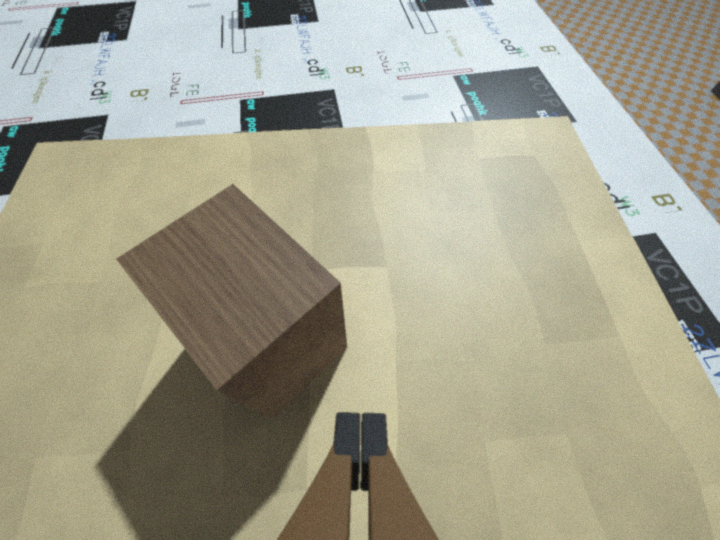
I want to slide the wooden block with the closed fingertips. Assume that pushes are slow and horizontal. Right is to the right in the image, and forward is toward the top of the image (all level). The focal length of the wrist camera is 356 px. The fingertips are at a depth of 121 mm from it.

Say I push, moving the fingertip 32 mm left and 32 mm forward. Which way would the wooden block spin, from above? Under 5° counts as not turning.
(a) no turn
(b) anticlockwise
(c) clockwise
a

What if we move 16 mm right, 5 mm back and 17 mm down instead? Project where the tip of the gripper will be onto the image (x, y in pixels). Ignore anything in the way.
[403, 445]

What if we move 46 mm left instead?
[226, 426]
